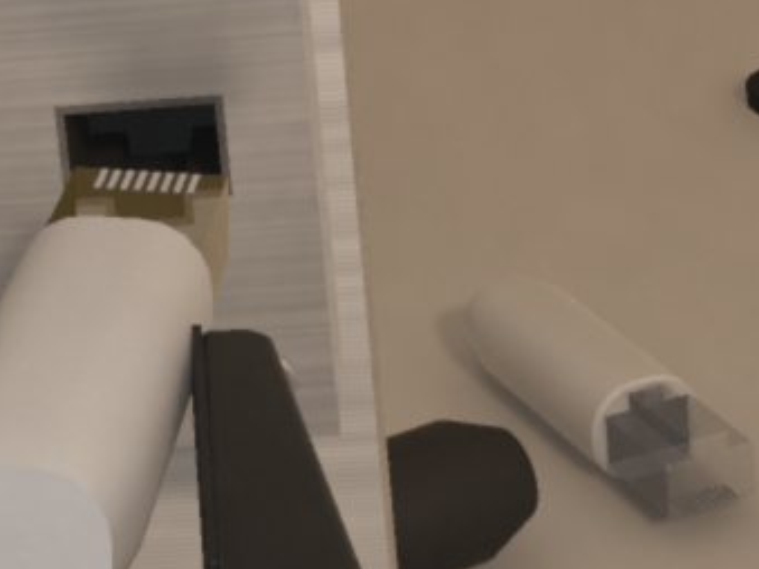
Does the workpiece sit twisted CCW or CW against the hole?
It sits twisted 5.5° CW.

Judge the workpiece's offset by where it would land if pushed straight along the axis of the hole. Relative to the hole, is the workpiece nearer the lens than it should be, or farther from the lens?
Nearer

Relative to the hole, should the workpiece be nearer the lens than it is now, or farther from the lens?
Farther

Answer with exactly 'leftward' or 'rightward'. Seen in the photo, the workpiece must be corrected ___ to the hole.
leftward

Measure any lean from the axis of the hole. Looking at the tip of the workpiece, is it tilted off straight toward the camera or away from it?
Toward

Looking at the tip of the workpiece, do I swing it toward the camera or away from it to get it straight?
Away

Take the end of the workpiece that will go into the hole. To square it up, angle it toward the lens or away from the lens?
Away from the lens

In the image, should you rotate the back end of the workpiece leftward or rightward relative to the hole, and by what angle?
Rightward, 5.5°
